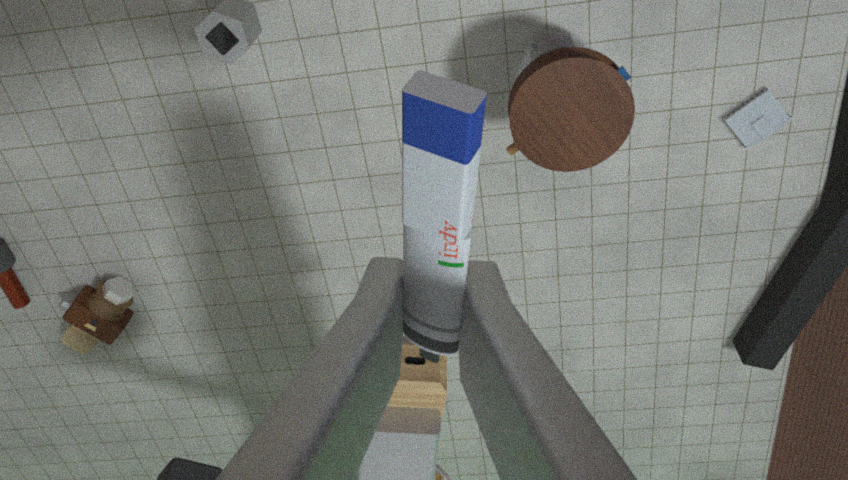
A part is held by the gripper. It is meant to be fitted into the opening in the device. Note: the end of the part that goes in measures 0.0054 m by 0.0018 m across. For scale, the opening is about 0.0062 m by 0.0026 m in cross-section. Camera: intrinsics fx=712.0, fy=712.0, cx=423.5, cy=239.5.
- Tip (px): (429, 357)
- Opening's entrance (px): (415, 360)
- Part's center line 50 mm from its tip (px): (436, 226)
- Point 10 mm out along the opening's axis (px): (416, 342)
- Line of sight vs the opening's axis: 30.7°
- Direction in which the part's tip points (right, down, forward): [-0.02, 0.65, 0.76]
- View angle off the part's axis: 31.1°
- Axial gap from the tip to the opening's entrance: 22.4 mm
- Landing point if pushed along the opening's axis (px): (423, 399)
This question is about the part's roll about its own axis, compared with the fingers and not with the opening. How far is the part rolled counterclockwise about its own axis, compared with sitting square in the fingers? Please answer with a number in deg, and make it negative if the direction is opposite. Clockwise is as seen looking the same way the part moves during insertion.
-24.9
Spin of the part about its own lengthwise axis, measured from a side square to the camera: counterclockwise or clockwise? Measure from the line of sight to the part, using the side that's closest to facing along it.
Clockwise
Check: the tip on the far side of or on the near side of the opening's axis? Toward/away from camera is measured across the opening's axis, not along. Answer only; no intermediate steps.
Near side
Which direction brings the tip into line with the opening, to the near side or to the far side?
Far side
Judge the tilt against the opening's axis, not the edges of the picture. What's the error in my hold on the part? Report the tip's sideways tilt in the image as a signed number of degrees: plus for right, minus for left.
2.0°
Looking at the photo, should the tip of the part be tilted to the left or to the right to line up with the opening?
To the left.
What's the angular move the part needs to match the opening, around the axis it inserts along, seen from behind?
24.9 degrees counterclockwise
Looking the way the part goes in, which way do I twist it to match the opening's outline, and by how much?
Counterclockwise, 24.9°
